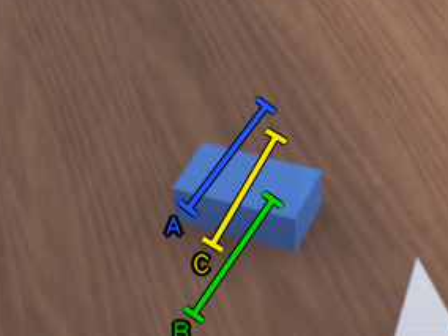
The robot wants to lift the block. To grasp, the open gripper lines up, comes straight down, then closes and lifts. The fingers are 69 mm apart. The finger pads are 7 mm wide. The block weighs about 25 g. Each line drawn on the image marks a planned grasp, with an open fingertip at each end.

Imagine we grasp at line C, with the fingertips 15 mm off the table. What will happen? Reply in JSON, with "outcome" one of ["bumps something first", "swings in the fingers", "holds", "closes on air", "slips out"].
{"outcome": "holds"}
